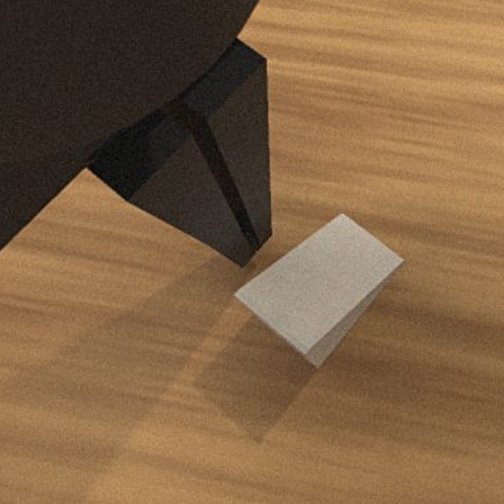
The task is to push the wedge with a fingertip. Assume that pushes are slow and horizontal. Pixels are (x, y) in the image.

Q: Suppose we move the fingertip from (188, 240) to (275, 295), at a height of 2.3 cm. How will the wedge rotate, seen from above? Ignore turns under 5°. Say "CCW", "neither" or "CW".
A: CCW
